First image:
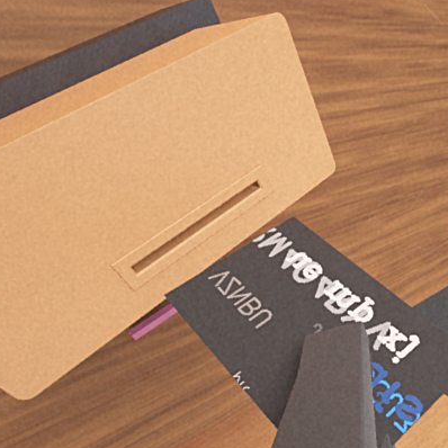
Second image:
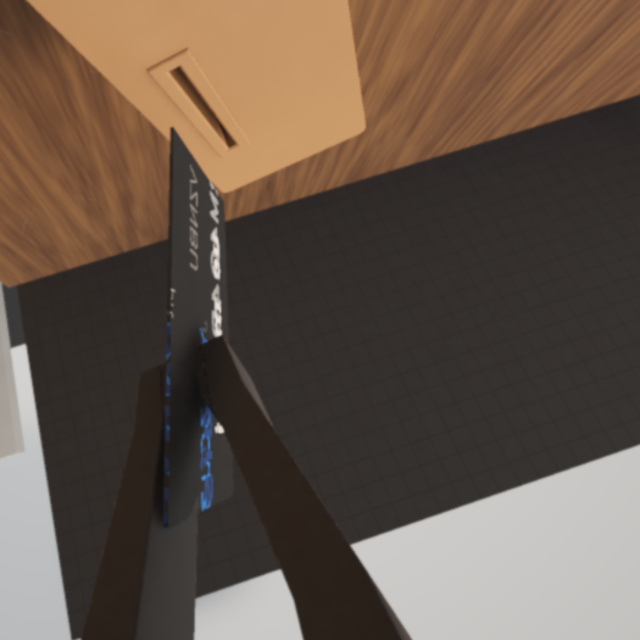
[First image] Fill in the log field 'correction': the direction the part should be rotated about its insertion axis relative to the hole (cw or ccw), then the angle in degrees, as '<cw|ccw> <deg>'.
ccw 4
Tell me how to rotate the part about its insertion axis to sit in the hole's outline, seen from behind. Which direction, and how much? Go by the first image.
Counterclockwise, 4 degrees
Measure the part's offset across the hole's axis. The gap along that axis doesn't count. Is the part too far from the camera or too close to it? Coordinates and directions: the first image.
Too far from the camera, by 7 mm.
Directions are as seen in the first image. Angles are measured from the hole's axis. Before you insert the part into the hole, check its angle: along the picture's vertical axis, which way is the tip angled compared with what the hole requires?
Up
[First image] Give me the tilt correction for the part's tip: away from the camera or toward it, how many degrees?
Away from the camera, 13°
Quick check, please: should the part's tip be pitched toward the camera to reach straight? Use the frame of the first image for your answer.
No
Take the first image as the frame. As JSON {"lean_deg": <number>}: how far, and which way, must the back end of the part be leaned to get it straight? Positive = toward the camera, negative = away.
{"lean_deg": 13}
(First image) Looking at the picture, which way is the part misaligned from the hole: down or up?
Down
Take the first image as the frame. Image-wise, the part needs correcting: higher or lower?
Higher
